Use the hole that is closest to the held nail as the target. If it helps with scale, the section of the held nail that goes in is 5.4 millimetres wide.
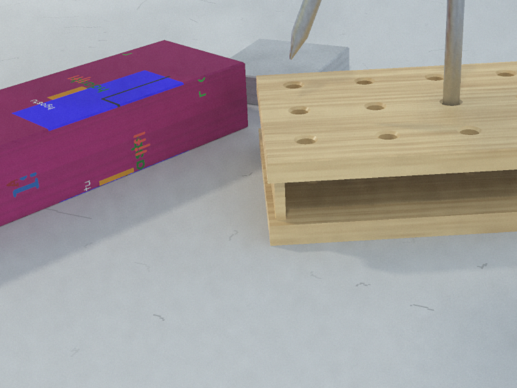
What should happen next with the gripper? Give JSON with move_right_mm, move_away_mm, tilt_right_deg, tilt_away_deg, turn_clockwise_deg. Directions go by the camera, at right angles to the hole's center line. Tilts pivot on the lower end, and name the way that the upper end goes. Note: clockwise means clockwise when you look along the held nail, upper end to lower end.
{"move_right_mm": 2.3, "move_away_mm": 3.0, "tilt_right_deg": -22, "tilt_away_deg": -8, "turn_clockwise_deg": 0}
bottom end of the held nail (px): [290, 59]
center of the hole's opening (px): [299, 110]
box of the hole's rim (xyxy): [290, 107, 308, 113]
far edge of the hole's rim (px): [299, 107]
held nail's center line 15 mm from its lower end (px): [307, 12]
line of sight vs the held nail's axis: 81°
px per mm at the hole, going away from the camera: 1.1
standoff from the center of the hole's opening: 18 mm
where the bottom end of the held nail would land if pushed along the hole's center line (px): [292, 113]
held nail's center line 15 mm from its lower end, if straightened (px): [289, 11]
